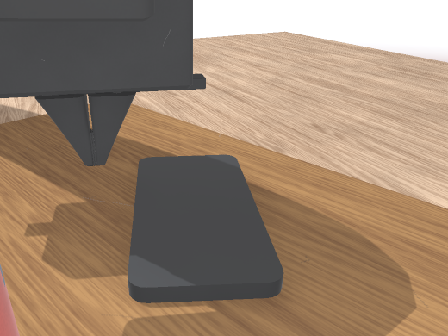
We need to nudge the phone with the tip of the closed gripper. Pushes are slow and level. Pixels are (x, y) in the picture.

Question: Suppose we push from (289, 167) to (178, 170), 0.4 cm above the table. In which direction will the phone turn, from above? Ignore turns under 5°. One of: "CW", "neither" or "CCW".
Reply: CCW

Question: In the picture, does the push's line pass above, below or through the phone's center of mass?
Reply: Above it

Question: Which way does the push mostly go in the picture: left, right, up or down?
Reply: left
